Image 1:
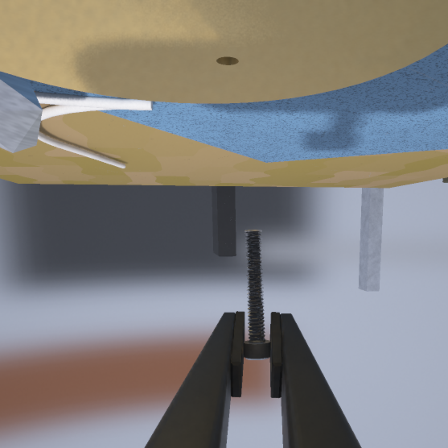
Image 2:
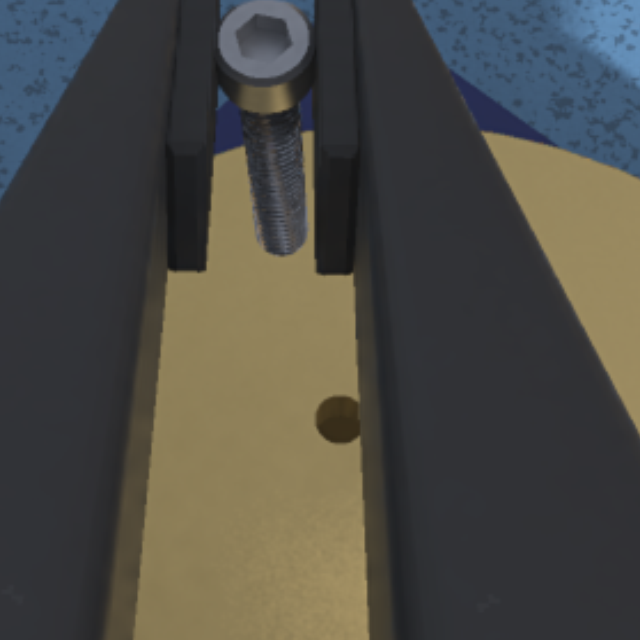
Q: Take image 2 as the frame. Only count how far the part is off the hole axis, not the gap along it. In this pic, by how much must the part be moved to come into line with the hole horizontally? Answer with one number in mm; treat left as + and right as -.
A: -4.9 mm
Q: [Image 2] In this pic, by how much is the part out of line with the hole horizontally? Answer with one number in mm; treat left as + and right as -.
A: +4.9 mm
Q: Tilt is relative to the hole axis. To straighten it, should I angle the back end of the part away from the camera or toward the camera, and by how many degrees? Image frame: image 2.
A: Away from the camera, 5 degrees
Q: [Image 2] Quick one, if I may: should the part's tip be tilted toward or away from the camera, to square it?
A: Toward
